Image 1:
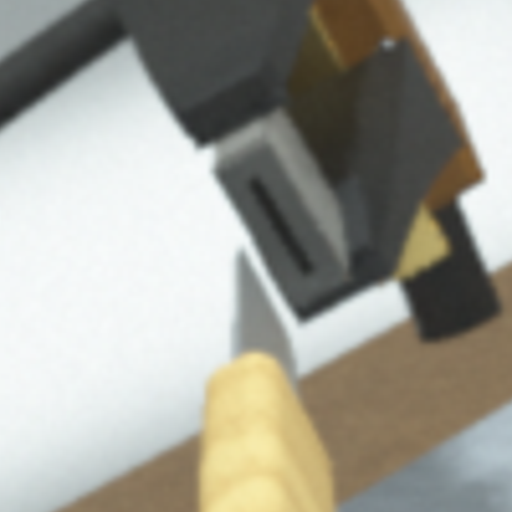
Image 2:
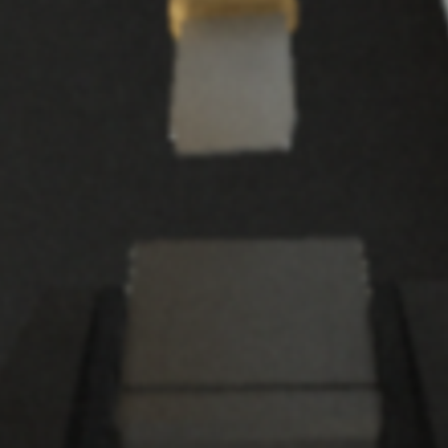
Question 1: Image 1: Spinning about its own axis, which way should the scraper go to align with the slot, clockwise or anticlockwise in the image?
It should go anticlockwise.
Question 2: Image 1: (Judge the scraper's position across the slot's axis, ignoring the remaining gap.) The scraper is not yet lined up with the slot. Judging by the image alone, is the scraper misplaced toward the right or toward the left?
Toward the left
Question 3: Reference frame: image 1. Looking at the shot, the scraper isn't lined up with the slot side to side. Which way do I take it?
Right
